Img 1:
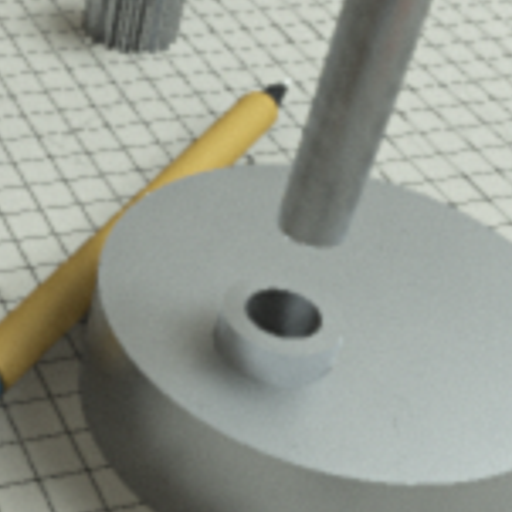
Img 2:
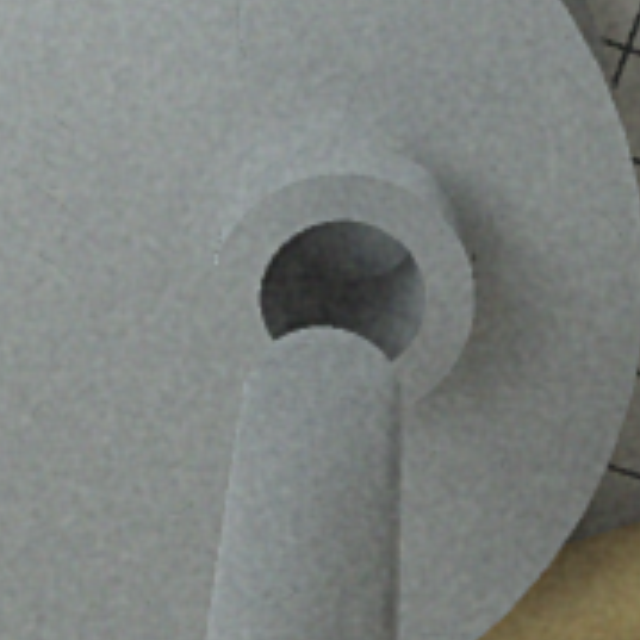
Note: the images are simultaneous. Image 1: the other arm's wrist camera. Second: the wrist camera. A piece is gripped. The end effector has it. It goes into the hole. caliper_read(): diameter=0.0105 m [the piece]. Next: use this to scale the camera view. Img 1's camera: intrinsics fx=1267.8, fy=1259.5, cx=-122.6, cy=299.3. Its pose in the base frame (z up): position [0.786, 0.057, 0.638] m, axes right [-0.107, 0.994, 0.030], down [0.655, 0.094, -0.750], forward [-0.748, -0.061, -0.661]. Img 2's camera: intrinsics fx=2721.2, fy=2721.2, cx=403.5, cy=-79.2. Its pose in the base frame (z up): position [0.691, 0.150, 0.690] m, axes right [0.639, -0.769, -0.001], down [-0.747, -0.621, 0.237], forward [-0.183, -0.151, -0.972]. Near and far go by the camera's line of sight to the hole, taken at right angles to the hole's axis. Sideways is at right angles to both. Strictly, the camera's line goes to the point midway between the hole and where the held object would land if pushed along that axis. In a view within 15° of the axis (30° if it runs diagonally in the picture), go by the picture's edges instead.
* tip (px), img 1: (311, 229)
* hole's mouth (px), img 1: (283, 313)
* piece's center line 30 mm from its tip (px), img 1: (370, 51)
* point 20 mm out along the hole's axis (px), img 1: (316, 211)
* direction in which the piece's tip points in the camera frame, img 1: [-0.03, 0.75, 0.66]
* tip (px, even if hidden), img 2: (322, 398)
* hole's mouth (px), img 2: (342, 299)
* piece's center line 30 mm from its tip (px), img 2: (305, 619)
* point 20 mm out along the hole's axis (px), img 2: (335, 415)
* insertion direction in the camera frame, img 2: [0.00, -0.24, 0.97]
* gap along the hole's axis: 16 mm
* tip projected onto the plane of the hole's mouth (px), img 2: (329, 306)
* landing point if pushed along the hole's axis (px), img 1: (284, 309)
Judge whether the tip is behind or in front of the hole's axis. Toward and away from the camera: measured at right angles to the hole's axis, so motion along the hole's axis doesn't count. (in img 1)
behind
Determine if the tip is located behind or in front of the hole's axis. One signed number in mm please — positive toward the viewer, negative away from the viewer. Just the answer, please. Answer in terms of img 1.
-1
